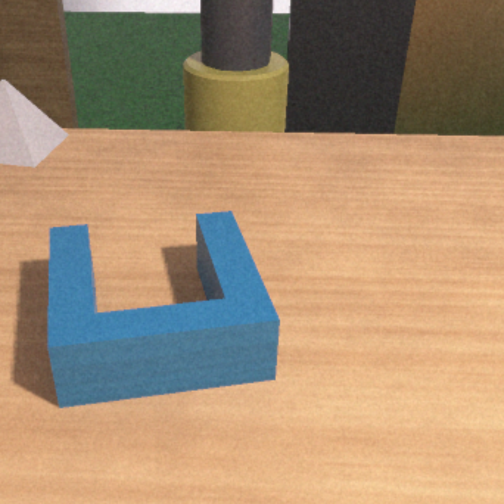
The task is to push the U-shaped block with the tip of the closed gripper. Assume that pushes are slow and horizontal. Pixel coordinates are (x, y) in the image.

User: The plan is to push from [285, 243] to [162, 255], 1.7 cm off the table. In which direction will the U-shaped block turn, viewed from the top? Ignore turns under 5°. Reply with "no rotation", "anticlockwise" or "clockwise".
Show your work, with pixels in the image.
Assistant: In the image, it goes mostly left.
The center of mass is at [157, 309].
The push's line passes above the center of mass.
Pushing left, above the center of mass, turns it counterclockwise.
Answer: anticlockwise
